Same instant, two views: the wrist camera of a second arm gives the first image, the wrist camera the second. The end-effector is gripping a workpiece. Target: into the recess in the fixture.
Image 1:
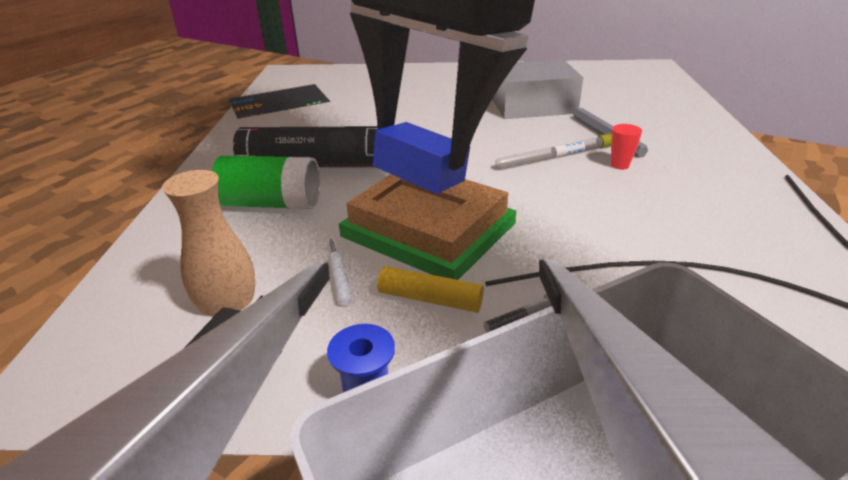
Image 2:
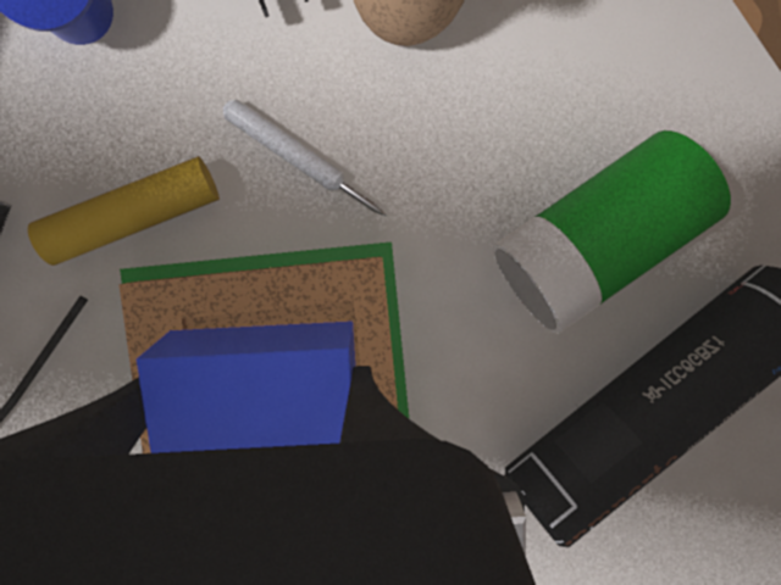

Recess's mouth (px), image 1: [418, 199]
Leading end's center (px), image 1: [418, 173]
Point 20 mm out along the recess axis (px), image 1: [417, 169]
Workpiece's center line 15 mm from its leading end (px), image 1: [421, 149]
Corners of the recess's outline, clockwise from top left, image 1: [371, 199], [401, 178], [467, 200], [439, 223]
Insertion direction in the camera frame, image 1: [0.03, 0.82, 0.57]
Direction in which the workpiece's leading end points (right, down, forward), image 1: [-0.12, 0.86, 0.50]
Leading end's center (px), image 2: [266, 375]
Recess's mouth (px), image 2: [274, 360]
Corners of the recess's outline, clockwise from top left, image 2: [181, 318], [353, 300], [364, 400], [194, 420]
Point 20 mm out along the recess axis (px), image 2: [264, 375]
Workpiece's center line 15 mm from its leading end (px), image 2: [254, 399]
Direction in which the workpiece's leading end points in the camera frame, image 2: [-0.02, -0.23, 0.97]
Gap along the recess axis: 16.7 mm
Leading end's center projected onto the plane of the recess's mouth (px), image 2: [274, 362]
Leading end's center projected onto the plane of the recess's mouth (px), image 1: [419, 199]
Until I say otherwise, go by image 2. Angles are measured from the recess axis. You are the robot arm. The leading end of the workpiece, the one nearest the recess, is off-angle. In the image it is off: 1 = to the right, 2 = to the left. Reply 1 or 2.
1
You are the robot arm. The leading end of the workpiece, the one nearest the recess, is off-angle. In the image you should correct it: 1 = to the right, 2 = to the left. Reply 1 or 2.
2
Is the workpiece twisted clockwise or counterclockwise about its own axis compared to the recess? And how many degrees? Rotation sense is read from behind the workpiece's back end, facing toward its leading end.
2.6° clockwise
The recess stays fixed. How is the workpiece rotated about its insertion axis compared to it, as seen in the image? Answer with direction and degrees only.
clockwise 2.6 degrees
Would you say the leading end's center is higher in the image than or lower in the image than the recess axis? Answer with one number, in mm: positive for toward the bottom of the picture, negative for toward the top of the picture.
0.7
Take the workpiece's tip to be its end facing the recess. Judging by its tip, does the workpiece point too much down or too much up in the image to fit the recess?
up
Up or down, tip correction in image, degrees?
Down 8.8°
